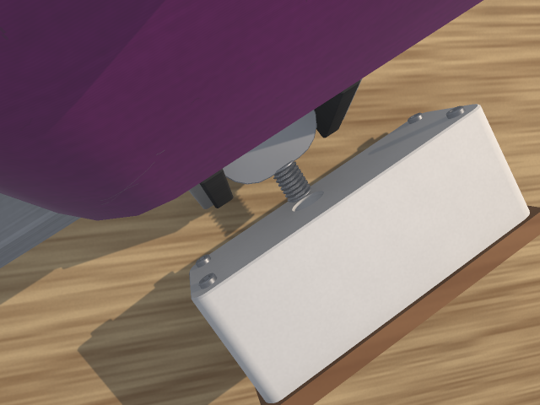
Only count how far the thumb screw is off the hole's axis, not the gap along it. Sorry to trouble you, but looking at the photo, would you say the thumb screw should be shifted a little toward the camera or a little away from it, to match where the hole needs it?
toward

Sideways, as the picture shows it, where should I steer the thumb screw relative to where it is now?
Further right

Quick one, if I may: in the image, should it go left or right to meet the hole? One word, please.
right
